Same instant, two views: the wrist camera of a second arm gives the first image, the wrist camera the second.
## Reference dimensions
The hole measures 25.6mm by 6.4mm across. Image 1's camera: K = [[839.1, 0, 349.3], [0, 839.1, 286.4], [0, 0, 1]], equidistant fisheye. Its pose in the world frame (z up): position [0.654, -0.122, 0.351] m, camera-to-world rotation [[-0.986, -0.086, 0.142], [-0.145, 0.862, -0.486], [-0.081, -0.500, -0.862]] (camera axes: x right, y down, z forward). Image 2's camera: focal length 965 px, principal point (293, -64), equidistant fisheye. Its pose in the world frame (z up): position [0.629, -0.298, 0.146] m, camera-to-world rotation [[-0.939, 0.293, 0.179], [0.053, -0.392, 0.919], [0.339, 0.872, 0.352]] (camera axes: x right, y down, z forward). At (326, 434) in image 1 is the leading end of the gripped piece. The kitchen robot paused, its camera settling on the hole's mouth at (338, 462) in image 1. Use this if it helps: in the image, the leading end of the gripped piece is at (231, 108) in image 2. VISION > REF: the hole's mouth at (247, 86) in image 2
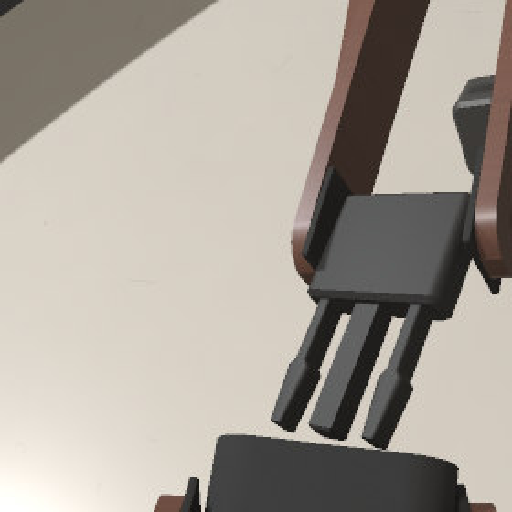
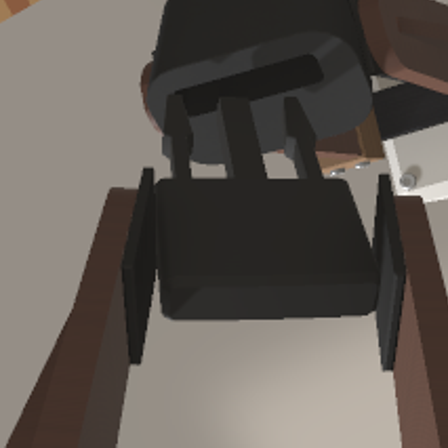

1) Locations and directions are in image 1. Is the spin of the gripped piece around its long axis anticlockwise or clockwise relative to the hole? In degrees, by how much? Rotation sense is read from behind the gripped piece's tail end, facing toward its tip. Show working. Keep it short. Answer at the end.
Across its tip, its midline runs from (277, 425) to (380, 444)
Matched to the hole, that would run from (265, 414) to (388, 455)
So it's rolled about 28° clockwise
So: clockwise, 28°

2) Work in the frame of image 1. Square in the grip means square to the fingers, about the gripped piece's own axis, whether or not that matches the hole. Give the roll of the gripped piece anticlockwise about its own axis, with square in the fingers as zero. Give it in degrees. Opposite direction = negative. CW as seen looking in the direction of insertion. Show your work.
Across its tip, its midline runs from (277, 425) to (380, 444)
Square in the fingers, that would run from (274, 423) to (382, 446)
So it's rolled about 5° clockwise
So: -5

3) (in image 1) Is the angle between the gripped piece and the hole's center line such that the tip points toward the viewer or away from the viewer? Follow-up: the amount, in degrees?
toward, 2°
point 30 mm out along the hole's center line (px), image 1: (362, 291)
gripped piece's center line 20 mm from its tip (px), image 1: (367, 327)
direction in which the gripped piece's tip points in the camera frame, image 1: [-0.34, 0.86, -0.39]
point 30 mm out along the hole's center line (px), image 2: (238, 218)
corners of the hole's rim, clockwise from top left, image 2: (170, 92), (313, 51), (326, 80), (185, 119)
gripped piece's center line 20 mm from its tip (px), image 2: (247, 180)
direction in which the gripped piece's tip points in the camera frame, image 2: [-0.17, -0.38, 0.91]
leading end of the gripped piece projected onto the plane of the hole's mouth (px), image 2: (233, 91)
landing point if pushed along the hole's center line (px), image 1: (322, 460)

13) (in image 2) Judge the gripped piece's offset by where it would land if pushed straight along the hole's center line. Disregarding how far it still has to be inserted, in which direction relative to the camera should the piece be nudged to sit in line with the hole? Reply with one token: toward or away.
toward

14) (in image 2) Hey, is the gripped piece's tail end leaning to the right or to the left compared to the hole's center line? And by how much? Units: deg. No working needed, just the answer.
right, 9°

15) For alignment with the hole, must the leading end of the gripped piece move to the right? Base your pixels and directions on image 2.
yes

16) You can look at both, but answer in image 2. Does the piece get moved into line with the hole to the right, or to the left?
right
